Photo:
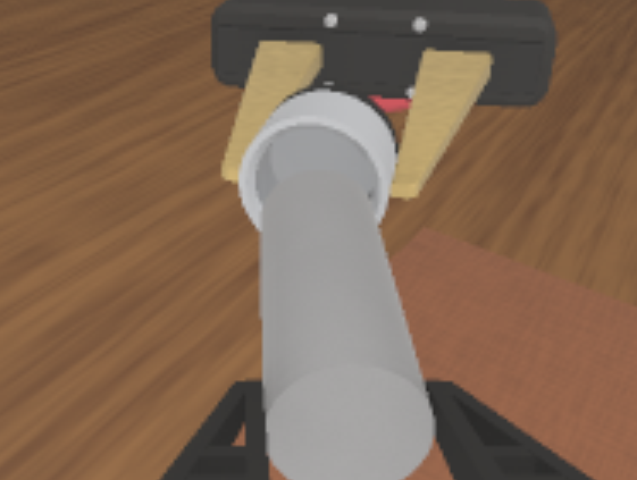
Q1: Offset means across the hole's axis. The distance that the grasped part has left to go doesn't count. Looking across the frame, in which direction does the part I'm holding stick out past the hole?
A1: To the right.

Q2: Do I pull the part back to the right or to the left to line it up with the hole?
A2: left

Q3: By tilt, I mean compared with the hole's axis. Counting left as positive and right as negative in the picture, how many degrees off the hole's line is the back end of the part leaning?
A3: -13°
